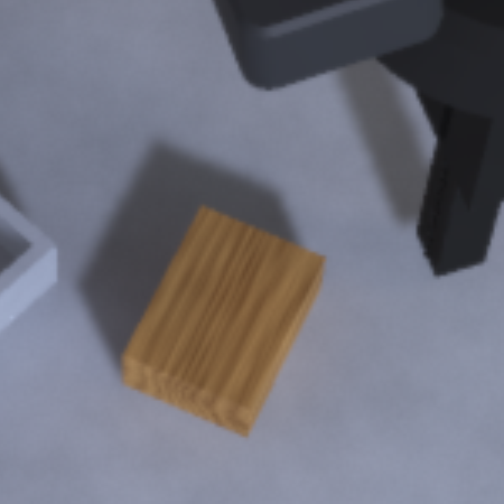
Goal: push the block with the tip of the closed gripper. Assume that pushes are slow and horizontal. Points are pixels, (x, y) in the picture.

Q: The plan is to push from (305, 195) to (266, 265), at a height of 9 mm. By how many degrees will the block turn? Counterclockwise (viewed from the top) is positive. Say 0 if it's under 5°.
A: 0
